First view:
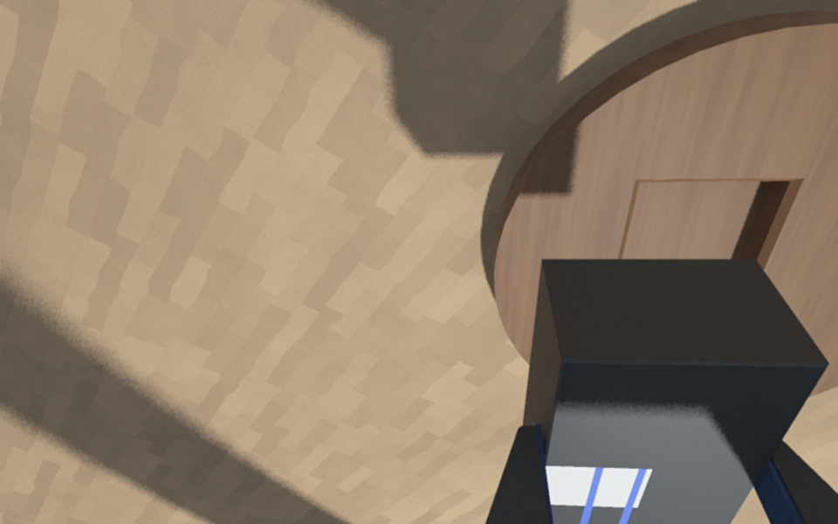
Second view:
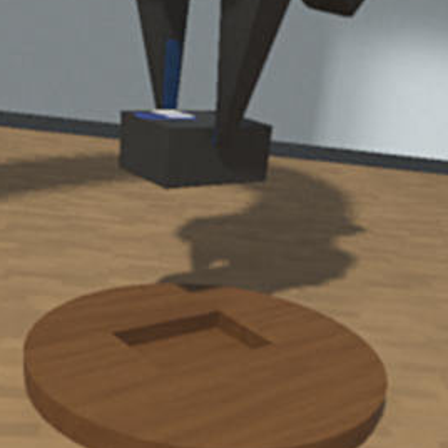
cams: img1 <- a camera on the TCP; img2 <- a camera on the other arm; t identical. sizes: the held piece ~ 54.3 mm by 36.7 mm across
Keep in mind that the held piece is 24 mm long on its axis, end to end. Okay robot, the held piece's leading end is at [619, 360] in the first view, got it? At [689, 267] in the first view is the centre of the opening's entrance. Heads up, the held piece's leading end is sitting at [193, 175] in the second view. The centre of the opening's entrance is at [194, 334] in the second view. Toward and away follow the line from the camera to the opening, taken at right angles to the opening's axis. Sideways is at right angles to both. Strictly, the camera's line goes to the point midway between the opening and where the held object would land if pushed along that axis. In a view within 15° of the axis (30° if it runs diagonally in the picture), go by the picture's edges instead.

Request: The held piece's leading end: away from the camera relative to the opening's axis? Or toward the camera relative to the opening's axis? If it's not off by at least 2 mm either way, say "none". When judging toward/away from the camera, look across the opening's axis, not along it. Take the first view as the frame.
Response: Toward
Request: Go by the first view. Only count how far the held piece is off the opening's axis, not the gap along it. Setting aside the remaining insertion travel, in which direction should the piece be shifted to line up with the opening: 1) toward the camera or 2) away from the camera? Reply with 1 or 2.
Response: 2
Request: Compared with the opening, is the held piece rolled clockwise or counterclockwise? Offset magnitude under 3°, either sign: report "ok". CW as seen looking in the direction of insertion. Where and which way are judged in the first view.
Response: ok
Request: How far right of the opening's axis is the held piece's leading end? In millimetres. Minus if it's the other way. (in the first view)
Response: -23.9
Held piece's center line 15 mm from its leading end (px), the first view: [638, 422]
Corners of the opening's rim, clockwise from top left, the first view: [641, 185], [793, 184], [729, 334], [607, 332]
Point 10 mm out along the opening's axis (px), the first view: [701, 288]
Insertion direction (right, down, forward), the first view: [0.06, -0.60, 0.80]
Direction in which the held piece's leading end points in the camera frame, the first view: [0.06, -0.60, 0.79]
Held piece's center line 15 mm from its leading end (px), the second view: [196, 140]
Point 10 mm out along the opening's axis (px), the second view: [196, 313]
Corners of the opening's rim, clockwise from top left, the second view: [111, 328], [219, 306], [276, 340], [165, 369]
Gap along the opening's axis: 57.7 mm
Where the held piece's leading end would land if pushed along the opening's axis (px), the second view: [183, 295]
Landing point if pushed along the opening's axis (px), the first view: [573, 210]
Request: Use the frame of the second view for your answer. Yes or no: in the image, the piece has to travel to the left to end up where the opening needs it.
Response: No
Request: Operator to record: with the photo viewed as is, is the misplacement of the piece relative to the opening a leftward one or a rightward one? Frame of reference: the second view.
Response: Leftward
